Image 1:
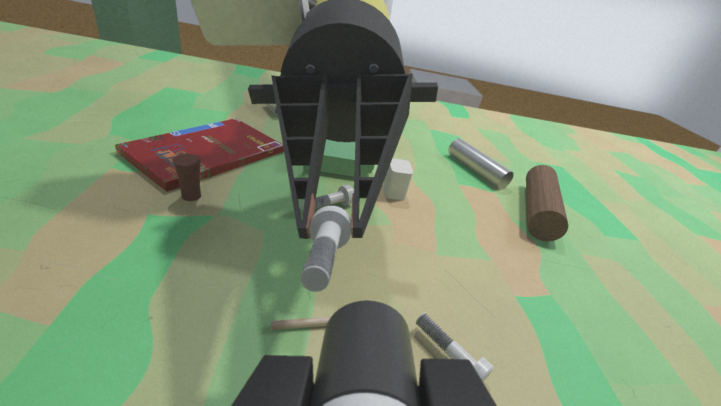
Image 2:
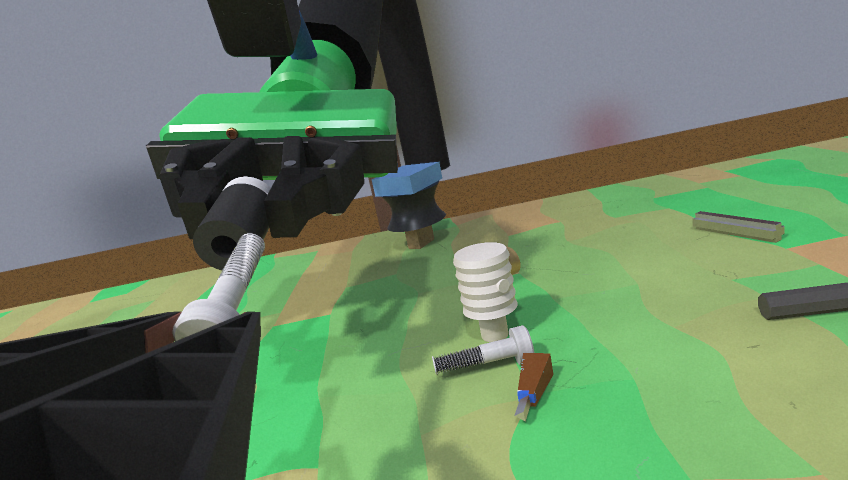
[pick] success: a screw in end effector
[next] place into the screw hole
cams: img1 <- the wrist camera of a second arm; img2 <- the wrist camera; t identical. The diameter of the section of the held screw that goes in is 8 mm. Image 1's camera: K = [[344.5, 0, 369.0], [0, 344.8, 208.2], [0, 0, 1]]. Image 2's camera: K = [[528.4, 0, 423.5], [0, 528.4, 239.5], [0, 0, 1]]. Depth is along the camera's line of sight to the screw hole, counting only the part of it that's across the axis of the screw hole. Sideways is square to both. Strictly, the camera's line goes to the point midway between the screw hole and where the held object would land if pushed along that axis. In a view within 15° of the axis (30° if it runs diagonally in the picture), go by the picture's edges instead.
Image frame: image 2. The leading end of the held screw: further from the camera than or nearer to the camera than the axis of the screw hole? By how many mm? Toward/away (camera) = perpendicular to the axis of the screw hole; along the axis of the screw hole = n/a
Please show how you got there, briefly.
Image 2: leading end at x=252, y=243, screw hole at x=224, y=246
Image 1: leading end at x=314, y=279, screw hole at x=367, y=337
Let g be the gap along the axis, d the offset away from image 2's camera, and s the offset to the right in image 2
s ≈ 6.9 mm
In image 2 it looks -4.4 mm out along the axis: 0.64 g + 0.77 d - 0.02 s = -4.4
In image 1 it looks 13.9 mm out along the axis: 0.63 g - 0.65 d - 0.44 s = 13.9
Solving: g = 11.4 mm, d = -15.0 mm
Final answer: Nearer, 15.0 mm
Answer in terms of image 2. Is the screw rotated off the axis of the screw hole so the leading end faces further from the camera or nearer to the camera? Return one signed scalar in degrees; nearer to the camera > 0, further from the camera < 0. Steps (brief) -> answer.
Leading end at x=252, y=243
30 mm back along its center line: x=219, y=310
If it were straight, that would be at x=219, y=310
The difference has a component of 0.2 px further from the camera
At about 2.86 px/mm, that's 0.2 / 2.86 = 0.1 mm
Its tail end leans asin(0.1 / 30) = 0° that way
Final answer: 0
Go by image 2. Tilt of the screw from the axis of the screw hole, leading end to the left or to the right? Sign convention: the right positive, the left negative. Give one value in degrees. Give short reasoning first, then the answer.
Leading end at x=252, y=243
30 mm back along its center line: x=219, y=310
If it were straight, that would be at x=219, y=310
The difference has a component of 0.3 px to the left
At about 4.1 px/mm, that's 0.3 / 4.1 = 0.1 mm
Its tail end leans asin(0.1 / 30) = 0° that way
Final answer: 0
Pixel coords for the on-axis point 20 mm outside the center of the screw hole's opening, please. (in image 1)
x=368, y=291
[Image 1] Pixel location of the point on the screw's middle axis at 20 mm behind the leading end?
x=324, y=247
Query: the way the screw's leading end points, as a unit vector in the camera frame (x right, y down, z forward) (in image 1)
[-0.01, 0.32, -0.95]
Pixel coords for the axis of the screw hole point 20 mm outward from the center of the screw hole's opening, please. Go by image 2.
x=203, y=284
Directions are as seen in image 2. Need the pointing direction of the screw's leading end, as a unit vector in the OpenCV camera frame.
[0.01, -0.56, 0.83]
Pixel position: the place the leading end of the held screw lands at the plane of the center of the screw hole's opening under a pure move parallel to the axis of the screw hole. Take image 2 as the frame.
x=262, y=223
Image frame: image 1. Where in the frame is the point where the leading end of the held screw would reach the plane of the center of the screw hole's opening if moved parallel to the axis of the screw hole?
x=306, y=304
